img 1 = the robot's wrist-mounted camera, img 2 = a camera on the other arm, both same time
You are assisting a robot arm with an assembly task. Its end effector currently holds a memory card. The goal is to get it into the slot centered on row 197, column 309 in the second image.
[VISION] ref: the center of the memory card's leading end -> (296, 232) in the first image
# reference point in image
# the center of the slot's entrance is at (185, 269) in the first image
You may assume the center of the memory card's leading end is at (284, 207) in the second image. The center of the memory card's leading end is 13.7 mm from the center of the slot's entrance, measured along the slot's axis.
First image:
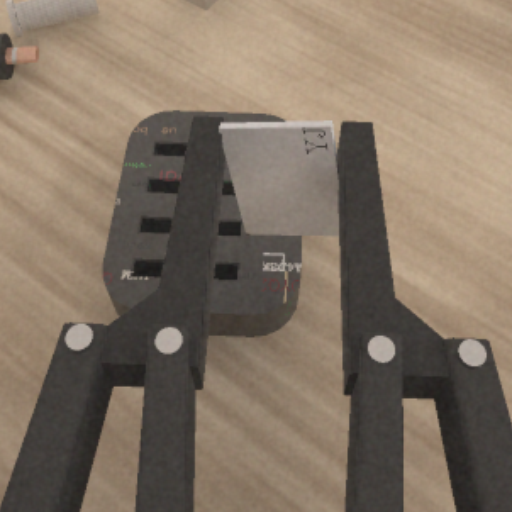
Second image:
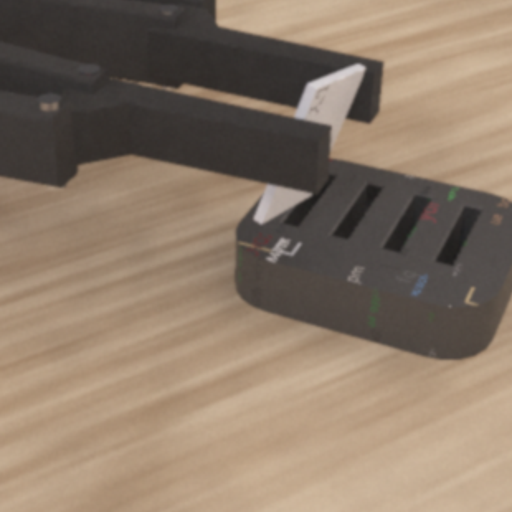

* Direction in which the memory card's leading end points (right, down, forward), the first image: [0.17, 0.79, 0.59]
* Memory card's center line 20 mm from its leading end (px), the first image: (283, 168)
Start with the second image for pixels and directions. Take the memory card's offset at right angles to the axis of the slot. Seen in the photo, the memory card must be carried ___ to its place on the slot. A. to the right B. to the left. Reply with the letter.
A
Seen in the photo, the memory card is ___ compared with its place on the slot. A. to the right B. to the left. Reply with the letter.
B
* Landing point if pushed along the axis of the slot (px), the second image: (282, 259)
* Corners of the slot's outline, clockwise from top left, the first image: (134, 260), (238, 264), (236, 279), (131, 275)
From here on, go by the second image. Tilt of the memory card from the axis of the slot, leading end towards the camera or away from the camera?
Towards
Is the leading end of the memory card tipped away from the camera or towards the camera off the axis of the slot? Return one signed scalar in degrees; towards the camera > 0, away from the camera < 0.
5
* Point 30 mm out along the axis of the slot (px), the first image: (172, 206)
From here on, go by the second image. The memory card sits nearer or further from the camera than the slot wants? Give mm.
Nearer, 27 mm.
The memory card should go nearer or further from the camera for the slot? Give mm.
Further, 27 mm.
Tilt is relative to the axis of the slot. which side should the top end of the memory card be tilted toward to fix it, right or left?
left
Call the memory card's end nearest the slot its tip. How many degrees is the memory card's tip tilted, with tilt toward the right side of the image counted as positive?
-18°
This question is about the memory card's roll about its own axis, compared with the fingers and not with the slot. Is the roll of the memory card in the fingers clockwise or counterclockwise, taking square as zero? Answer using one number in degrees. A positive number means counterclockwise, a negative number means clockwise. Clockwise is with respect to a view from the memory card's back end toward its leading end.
-9
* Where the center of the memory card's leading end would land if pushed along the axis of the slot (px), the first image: (294, 259)
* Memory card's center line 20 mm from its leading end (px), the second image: (317, 126)
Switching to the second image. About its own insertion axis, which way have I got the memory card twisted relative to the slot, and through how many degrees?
Clockwise, through 7 degrees.
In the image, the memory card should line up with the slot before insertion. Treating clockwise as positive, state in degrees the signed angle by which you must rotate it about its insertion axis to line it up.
-7°
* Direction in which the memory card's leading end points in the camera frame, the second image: [-0.31, 0.82, 0.48]
